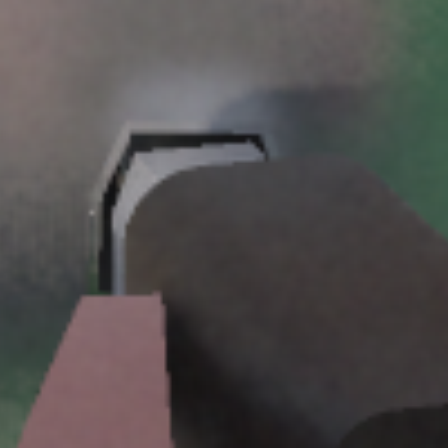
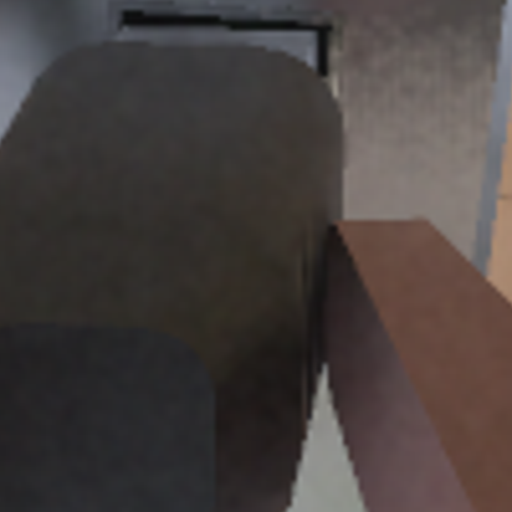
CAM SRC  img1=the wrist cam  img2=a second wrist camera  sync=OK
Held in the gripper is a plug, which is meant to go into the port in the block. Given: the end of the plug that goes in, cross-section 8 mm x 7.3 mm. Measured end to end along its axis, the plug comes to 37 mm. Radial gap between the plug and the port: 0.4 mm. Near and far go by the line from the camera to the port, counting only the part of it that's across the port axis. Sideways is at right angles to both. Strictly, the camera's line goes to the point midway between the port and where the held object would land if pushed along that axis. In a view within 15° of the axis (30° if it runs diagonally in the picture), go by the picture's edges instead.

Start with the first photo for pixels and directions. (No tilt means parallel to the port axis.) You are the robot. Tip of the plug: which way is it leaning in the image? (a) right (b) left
b
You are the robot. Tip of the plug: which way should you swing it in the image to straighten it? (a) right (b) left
a
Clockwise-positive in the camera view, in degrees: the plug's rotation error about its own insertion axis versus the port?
-5°
